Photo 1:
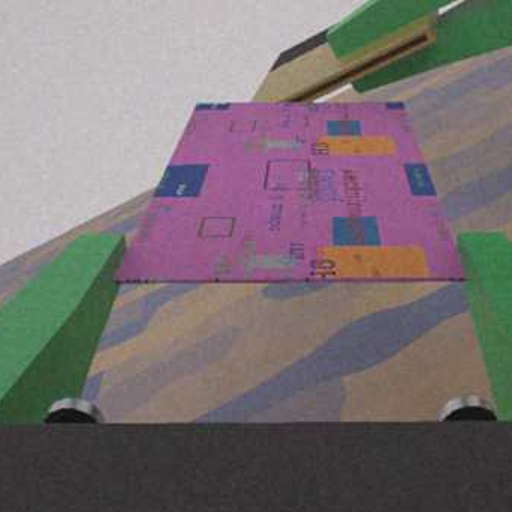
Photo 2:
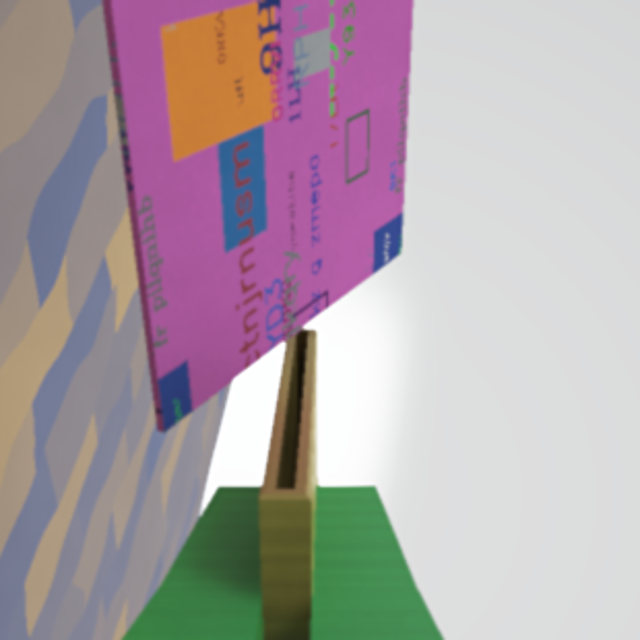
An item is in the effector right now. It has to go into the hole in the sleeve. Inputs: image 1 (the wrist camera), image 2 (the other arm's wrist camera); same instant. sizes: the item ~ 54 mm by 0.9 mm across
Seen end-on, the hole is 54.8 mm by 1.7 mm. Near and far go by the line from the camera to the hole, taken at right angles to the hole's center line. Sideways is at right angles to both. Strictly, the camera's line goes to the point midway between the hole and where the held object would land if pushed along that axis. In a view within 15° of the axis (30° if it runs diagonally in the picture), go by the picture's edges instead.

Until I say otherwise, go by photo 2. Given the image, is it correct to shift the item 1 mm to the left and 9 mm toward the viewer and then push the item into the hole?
Not yet. Tilt the item's rear end 11.7° away from the viewer, pivoting on its tip. Twist it 29.5° anticlockwise, as seen from its rear end. Then make that move, and slide it straight in.

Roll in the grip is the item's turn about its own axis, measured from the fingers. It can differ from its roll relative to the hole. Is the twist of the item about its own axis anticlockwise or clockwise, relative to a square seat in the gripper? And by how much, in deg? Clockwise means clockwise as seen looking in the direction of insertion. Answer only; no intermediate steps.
0.0°
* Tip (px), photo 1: (299, 103)
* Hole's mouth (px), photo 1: (331, 83)
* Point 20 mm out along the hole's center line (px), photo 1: (318, 115)
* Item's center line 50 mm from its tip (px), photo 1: (295, 182)
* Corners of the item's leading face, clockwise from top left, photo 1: (202, 102), (397, 101), (397, 104), (202, 105)
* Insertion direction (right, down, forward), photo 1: [0.17, -0.57, 0.80]
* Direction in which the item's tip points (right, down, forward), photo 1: [0.00, -0.49, 0.87]
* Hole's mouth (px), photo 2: (295, 391)
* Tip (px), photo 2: (299, 328)
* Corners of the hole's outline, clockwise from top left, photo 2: (296, 331), (308, 331), (295, 486), (276, 486)
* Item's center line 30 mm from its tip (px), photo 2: (294, 59)
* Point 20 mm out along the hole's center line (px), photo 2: (293, 210)
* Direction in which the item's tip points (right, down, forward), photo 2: [0.00, 0.81, 0.59]
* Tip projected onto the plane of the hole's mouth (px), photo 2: (300, 369)
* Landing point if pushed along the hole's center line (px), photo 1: (303, 96)
